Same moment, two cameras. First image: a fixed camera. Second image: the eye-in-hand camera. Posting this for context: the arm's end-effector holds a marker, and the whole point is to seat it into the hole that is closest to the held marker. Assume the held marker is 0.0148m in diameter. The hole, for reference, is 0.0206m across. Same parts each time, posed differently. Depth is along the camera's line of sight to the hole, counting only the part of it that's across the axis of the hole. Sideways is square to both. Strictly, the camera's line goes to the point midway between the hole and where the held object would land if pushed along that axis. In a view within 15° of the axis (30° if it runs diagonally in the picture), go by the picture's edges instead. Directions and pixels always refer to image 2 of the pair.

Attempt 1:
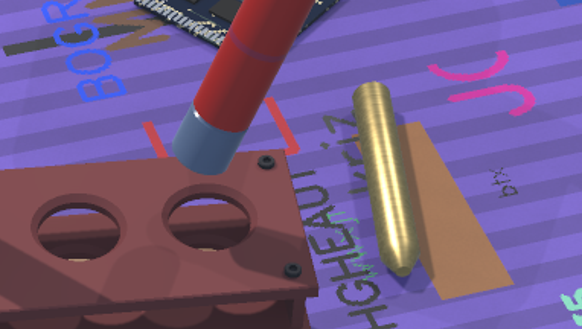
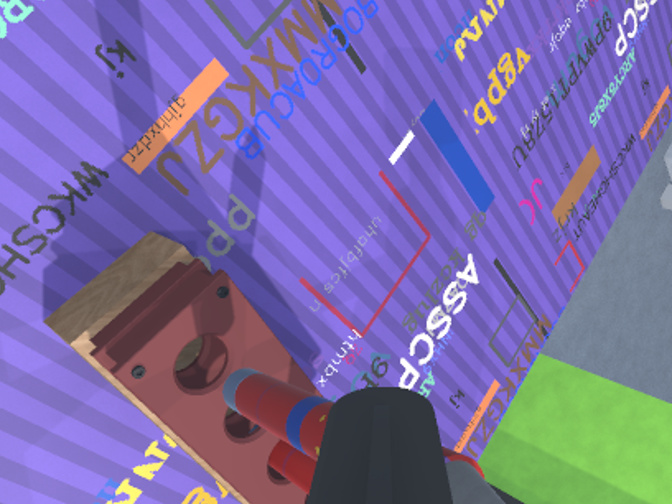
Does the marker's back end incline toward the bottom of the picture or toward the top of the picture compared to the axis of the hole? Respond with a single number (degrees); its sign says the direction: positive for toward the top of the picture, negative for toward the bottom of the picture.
2

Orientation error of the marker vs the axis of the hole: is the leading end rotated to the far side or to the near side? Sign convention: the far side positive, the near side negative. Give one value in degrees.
20

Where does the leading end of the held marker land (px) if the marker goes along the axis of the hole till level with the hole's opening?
(212, 368)

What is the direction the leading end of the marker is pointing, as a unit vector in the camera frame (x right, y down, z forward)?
[-0.54, 0.03, 0.84]

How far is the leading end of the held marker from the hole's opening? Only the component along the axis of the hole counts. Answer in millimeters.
21.4 mm

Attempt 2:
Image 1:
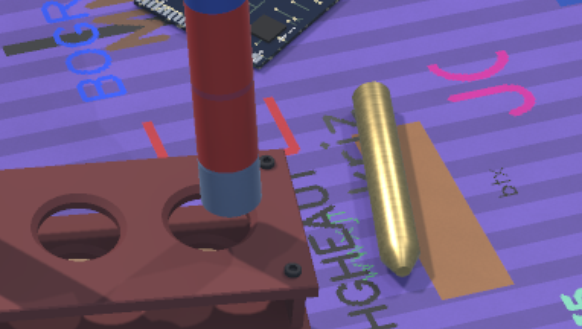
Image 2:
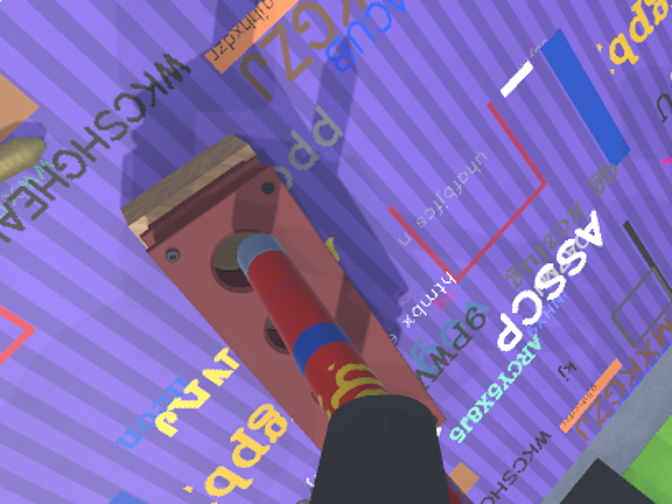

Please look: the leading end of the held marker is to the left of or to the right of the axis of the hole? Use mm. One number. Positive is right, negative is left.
2.4

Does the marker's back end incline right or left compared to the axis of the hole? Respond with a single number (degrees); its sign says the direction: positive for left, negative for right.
1

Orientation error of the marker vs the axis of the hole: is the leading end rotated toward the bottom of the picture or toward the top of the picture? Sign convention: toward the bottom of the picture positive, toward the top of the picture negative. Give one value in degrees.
-7

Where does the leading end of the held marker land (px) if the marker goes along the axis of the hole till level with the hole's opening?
(250, 243)

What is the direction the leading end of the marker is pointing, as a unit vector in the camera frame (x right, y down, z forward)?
[-0.47, -0.39, 0.79]

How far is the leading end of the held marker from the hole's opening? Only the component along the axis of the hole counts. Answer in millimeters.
10.1 mm

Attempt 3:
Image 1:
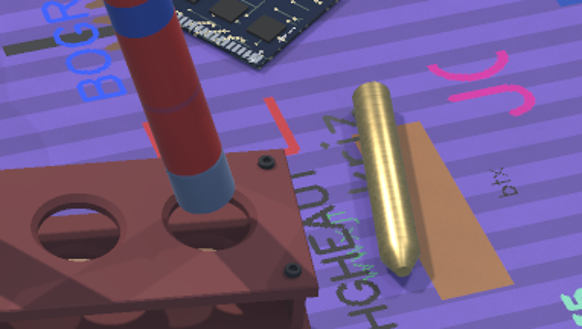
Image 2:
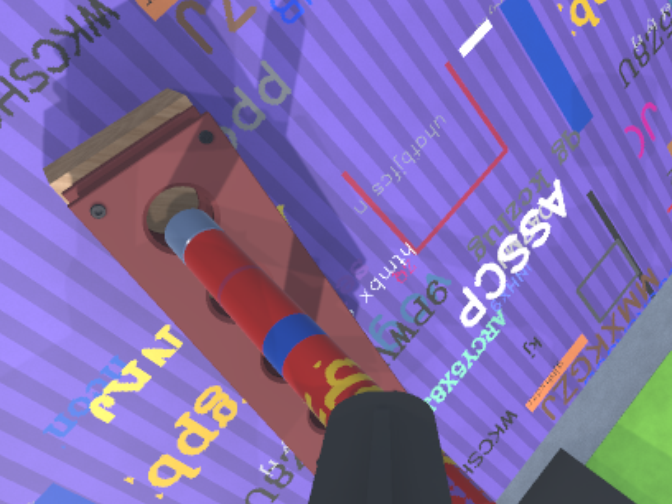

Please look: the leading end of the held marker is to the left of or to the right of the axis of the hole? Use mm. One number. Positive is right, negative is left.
-0.3

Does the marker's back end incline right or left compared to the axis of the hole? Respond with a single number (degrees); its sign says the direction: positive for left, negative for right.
-9

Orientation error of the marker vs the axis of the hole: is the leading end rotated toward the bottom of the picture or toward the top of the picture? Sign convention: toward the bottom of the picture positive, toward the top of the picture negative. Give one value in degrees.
-14

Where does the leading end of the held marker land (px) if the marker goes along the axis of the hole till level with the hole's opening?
(181, 223)

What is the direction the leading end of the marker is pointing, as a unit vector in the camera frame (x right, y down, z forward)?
[-0.65, -0.46, 0.61]

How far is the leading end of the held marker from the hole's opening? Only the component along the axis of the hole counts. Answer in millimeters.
6.9 mm

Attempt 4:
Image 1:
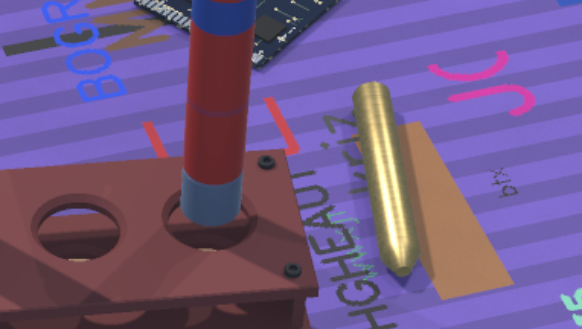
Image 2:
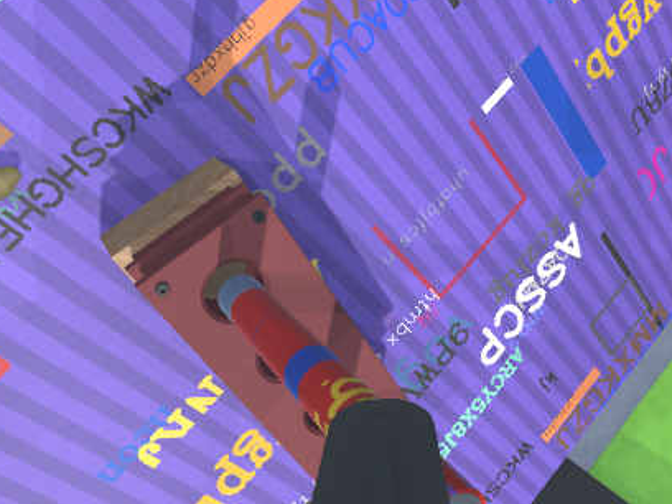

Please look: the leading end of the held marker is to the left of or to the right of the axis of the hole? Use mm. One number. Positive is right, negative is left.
0.0

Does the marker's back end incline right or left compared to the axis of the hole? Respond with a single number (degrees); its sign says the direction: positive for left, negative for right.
0

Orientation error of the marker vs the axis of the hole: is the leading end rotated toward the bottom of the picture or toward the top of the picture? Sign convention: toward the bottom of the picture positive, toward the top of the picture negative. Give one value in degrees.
0

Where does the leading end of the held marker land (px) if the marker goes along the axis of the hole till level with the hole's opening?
(236, 291)

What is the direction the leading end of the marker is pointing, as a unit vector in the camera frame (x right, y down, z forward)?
[-0.54, -0.26, 0.80]

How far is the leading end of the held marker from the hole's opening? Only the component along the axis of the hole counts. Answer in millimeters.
3.0 mm

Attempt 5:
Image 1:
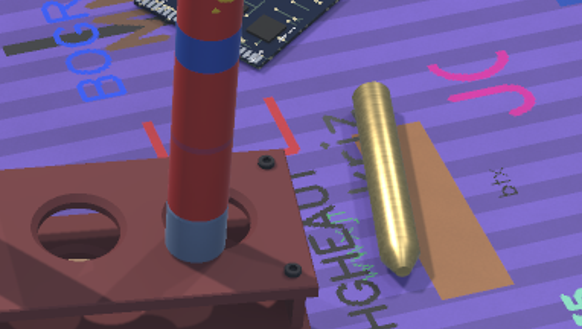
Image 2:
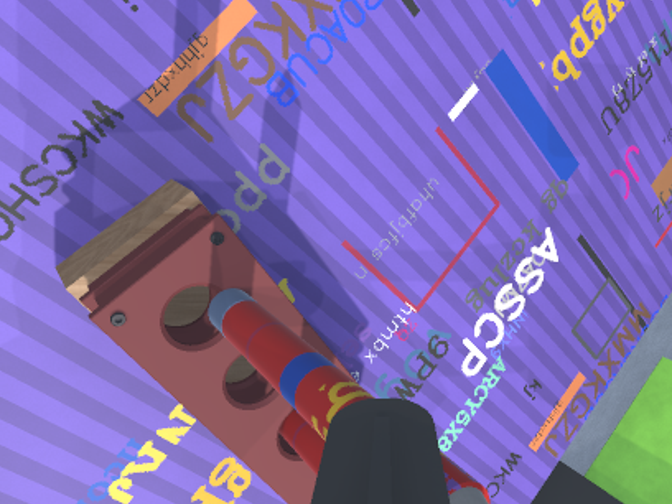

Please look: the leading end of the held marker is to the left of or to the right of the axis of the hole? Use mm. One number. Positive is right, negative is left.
10.5

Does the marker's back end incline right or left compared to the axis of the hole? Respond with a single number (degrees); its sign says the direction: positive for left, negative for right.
0

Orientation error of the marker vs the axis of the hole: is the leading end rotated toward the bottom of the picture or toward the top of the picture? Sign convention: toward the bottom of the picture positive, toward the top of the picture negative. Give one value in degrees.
0

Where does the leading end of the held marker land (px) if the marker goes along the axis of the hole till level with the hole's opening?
(229, 308)

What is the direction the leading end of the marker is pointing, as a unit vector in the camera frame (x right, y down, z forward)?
[-0.57, -0.22, 0.79]

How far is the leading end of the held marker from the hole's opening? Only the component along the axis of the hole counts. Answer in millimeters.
0.2 mm
